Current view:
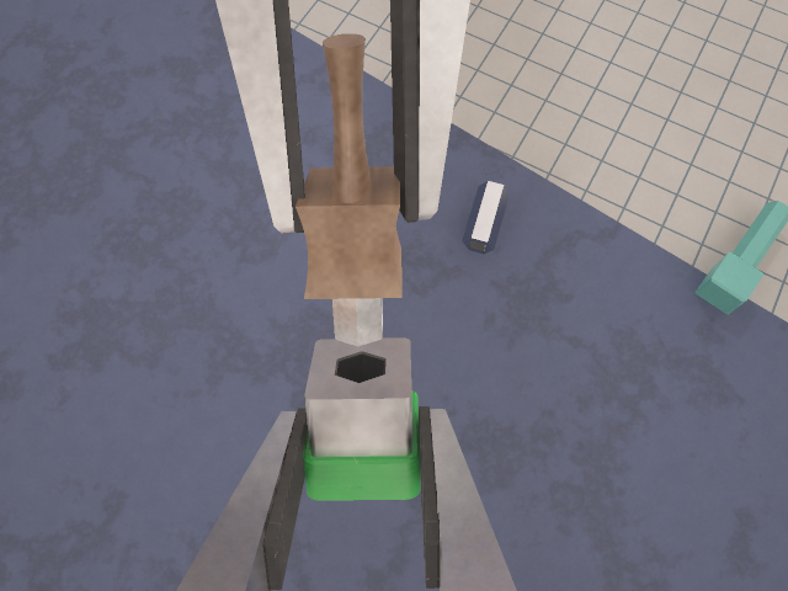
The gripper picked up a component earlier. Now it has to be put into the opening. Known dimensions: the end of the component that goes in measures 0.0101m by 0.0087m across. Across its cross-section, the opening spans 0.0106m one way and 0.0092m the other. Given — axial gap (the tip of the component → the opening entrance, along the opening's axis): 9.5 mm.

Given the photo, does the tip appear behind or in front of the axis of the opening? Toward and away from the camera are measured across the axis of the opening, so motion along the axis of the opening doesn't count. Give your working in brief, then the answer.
Tip at (359, 333), opening at (360, 366)
Gap along the axis ≈ 9.5 mm
Pushed straight in, it lands at (361, 375)
Its miss has a component of 8.9 px toward the viewer
Scale that way ≈ 2.84 px/mm
Offset = 8.9 / 2.84 = 3.1 mm
Answer: In front
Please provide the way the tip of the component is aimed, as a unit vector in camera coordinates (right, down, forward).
[0.02, 0.89, 0.46]
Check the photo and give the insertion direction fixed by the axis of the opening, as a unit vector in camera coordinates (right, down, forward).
[0.02, 0.89, 0.46]
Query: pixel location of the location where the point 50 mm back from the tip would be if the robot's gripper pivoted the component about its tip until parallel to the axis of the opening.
(344, 52)
